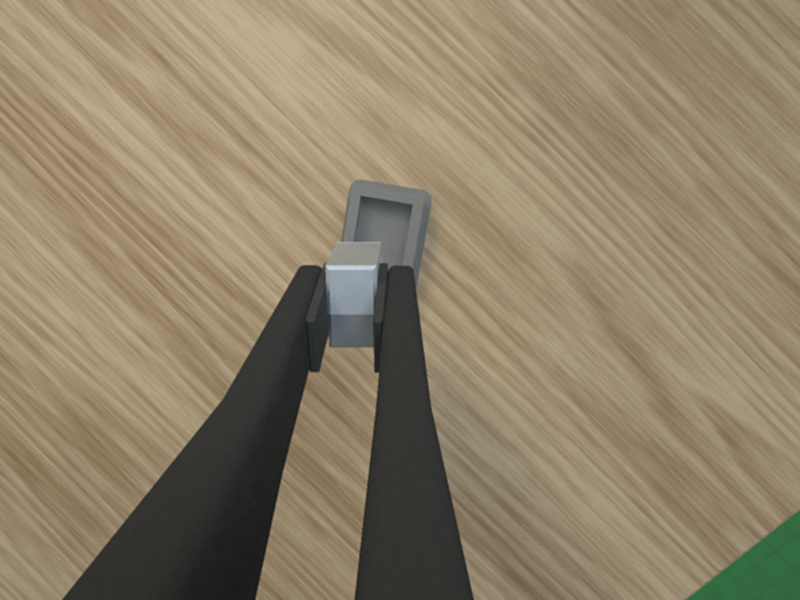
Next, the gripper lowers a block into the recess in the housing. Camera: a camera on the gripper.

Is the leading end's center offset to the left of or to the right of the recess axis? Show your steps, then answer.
Leading end at (359, 278), recess at (379, 240)
Gap along the axis ≈ 21.6 mm
Pushed straight in, it lands at (373, 273)
Its miss has a component of 6.5 px to the left
Scale that way ≈ 3.12 px/mm
Offset = 6.5 / 3.12 = 2.1 mm
Answer: Left

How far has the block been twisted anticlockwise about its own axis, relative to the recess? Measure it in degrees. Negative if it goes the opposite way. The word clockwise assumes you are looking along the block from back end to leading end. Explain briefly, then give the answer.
Across its leading end, its midline runs from (341, 278) to (378, 278)
Matched to the recess, that would run from (341, 275) to (378, 281)
So it's rolled about 9° anticlockwise
Answer: +9

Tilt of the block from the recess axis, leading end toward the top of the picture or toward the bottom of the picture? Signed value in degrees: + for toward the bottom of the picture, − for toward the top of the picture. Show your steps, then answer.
Leading end at (359, 278)
20 mm back along its center line: (353, 302)
If it were straight, that would be at (343, 285)
The difference has a component of 17.3 px toward the bottom of the picture
At about 3.99 px/mm, that's 17.3 / 3.99 = 4.3 mm
Its back end leans asin(4.3 / 20) = 12° that way, so its leading end points toward the top of the picture
Answer: -12

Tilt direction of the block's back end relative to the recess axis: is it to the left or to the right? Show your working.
Leading end at (359, 278)
20 mm back along its center line: (353, 302)
If it were straight, that would be at (343, 285)
The difference has a component of 9.0 px to the right
At about 3.94 px/mm, that's 9.0 / 3.94 = 2.3 mm
Its back end leans asin(2.3 / 20) = 7° that way, so its leading end points to the left
Answer: Right

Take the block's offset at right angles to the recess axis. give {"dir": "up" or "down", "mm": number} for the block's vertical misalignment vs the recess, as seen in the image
{"dir": "down", "mm": 10.1}

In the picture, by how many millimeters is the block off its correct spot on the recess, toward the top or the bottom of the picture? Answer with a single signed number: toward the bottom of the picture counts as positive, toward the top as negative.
+10.1 mm
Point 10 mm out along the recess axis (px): (374, 241)
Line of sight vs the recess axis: 10°
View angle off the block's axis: 18°
